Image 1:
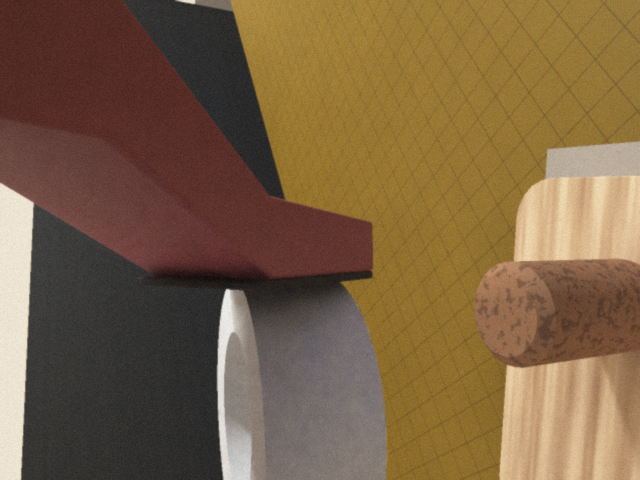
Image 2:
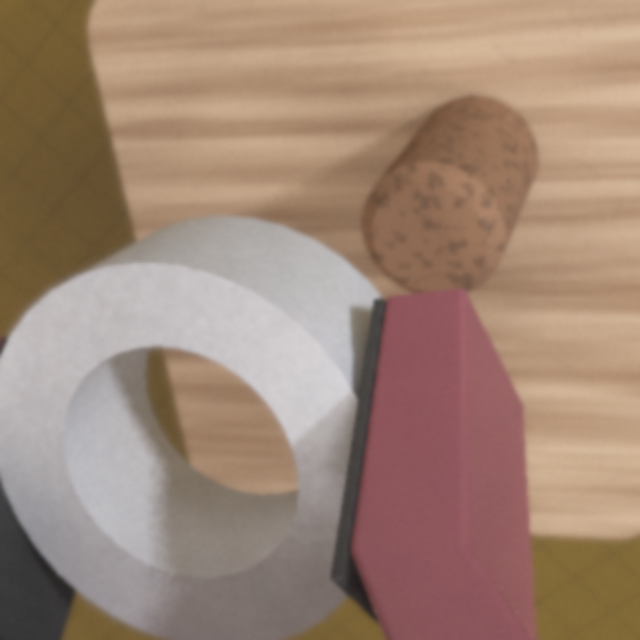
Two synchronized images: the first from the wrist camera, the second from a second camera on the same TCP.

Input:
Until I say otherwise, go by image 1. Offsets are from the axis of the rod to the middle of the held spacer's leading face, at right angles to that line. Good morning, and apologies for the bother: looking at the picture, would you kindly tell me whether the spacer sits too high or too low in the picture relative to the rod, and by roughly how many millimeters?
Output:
Too low, by 10.1 mm

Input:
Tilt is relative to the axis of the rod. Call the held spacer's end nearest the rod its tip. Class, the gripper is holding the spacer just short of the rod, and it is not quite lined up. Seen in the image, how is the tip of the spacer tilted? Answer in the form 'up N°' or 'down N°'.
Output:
down 1.9°

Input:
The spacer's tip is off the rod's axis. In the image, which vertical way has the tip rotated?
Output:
Down

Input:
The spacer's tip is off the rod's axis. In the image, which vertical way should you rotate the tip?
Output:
Up

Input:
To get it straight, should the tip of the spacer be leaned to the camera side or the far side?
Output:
Lean it 6.5° to the far side.
